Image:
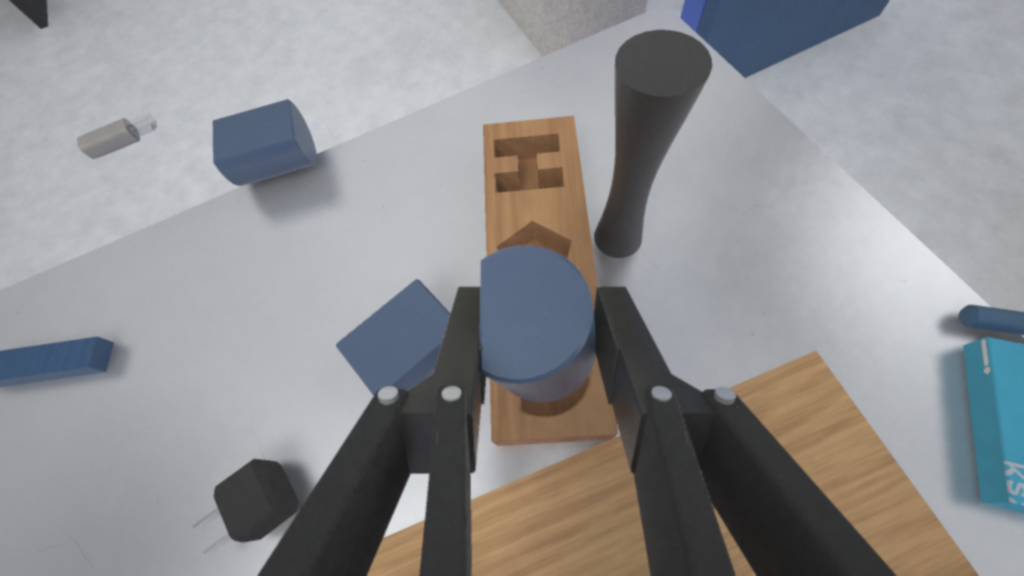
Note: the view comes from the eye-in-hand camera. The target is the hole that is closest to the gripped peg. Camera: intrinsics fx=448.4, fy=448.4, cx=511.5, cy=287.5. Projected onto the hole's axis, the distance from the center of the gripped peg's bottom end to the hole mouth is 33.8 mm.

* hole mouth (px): (543, 369)
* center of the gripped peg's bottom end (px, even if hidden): (541, 347)
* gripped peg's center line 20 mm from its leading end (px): (534, 335)
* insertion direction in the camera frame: [0.08, 0.41, 0.91]
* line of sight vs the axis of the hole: 14 degrees
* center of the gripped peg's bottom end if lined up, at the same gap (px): (542, 347)
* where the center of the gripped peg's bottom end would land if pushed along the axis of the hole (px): (543, 369)

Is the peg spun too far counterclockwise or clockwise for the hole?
Clockwise

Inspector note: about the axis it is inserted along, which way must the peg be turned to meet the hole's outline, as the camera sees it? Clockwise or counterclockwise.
counterclockwise

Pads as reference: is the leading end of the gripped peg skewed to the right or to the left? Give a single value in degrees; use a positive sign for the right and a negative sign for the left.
11

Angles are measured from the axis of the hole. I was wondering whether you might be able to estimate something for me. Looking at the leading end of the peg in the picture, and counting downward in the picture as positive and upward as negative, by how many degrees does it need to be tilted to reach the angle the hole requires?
+4°

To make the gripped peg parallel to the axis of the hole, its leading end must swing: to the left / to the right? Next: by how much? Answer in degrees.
6 degrees left

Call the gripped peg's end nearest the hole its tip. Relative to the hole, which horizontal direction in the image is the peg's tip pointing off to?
Right

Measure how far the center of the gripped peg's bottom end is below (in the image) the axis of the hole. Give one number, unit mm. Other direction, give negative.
0
